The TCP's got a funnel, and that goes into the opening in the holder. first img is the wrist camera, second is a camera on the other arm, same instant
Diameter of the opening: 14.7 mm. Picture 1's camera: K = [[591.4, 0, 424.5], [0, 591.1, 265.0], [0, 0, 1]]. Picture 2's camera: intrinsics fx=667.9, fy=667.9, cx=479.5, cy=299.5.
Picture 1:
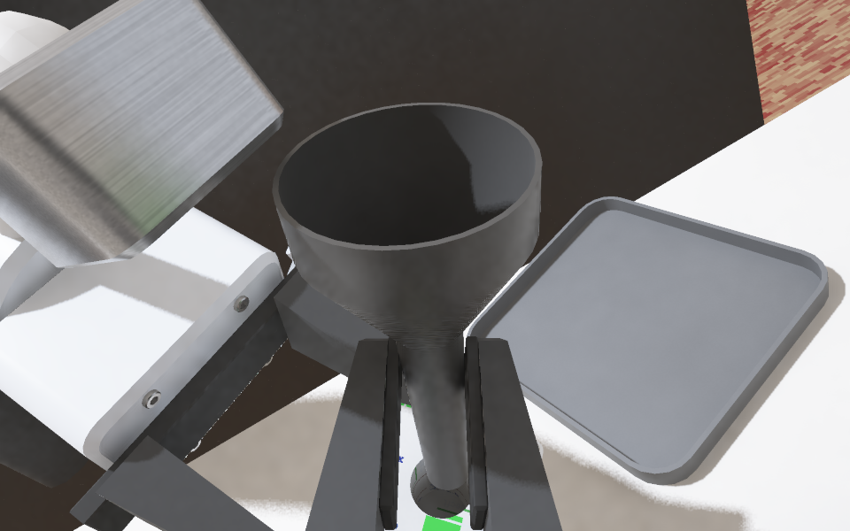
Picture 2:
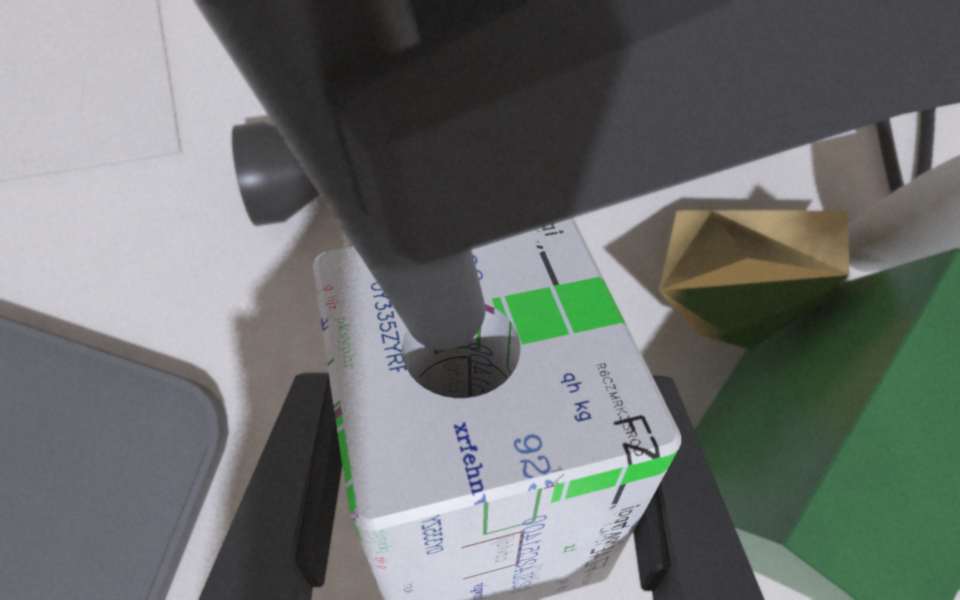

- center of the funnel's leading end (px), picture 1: (448, 469)
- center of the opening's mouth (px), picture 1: (442, 484)
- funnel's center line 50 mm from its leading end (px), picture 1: (426, 311)
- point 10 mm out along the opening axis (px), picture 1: (442, 471)
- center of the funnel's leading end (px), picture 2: (445, 312)
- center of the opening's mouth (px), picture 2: (461, 346)
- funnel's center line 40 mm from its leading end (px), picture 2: (326, 39)
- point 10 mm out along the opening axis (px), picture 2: (460, 296)
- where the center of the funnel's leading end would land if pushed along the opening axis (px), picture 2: (447, 344)
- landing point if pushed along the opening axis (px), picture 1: (447, 478)
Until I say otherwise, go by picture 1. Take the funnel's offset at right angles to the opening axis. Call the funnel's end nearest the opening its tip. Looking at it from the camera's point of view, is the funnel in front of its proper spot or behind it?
behind
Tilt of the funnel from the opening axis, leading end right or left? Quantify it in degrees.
right, 6 degrees
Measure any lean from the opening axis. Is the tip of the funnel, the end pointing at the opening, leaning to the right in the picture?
Yes
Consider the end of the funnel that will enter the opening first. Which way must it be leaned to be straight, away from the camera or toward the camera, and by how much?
Away from the camera, 13°
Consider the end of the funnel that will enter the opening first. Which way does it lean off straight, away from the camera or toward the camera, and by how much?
Toward the camera, 13°
